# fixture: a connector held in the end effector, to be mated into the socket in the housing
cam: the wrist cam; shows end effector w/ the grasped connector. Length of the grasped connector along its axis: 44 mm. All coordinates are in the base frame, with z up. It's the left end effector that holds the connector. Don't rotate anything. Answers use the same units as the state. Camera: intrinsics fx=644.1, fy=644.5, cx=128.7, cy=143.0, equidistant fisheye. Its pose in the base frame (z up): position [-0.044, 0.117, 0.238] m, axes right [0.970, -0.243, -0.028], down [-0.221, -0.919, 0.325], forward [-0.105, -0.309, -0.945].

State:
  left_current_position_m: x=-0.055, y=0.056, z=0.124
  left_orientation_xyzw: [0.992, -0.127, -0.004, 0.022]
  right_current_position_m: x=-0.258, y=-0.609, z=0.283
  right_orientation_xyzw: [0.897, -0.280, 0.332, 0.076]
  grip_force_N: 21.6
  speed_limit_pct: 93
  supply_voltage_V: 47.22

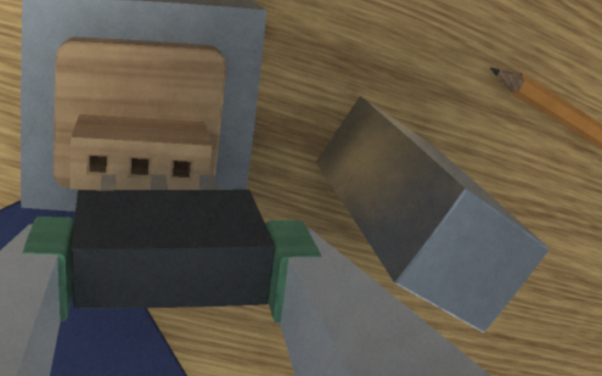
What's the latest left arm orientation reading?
[0.992, -0.127, -0.004, 0.022]
